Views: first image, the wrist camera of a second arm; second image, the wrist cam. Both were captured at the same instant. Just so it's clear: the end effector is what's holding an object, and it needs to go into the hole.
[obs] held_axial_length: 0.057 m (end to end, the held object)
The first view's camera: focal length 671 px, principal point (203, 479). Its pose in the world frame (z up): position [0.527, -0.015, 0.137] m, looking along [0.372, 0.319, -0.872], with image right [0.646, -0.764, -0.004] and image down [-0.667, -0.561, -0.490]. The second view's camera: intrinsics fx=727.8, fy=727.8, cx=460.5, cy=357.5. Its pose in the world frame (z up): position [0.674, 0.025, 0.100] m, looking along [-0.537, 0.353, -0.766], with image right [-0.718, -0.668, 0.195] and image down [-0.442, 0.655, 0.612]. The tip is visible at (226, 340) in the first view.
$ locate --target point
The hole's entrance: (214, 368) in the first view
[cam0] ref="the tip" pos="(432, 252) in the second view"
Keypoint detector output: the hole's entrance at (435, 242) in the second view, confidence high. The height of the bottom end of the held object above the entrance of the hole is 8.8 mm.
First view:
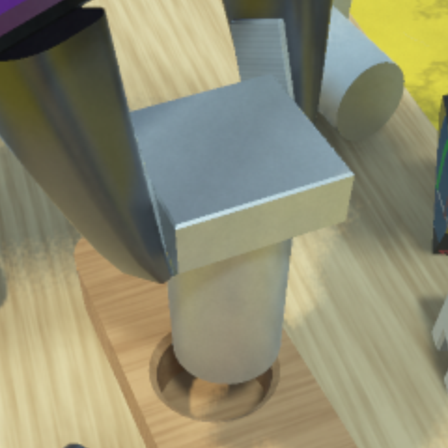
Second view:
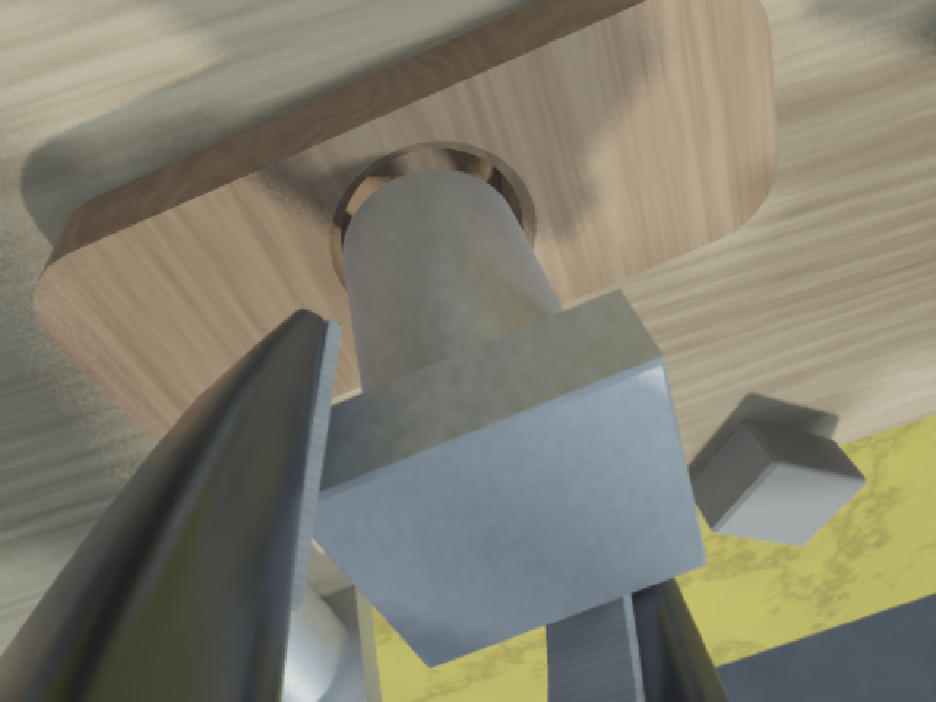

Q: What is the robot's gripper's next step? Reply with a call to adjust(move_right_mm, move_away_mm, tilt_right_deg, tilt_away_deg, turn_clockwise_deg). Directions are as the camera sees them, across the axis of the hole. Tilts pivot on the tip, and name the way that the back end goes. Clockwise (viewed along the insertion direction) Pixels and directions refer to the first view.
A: adjust(-3.1, -2.2, 1, 0, 0)
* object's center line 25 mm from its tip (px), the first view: (227, 269)
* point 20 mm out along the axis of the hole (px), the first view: (215, 317)
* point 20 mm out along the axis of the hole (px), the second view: (457, 306)
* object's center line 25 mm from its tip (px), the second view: (463, 348)
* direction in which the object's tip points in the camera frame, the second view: [-0.20, -0.63, 0.75]
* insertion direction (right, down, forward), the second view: [-0.20, -0.61, 0.77]
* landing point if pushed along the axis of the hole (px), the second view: (423, 226)
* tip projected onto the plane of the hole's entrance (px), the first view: (225, 362)

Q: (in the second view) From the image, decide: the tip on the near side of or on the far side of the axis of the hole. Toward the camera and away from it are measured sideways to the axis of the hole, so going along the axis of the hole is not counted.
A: near side

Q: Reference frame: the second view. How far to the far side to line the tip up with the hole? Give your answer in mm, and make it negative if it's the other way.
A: 3.7

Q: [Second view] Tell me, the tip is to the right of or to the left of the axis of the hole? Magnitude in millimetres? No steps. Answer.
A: 1.1 mm left

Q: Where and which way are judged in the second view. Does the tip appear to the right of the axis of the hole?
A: no
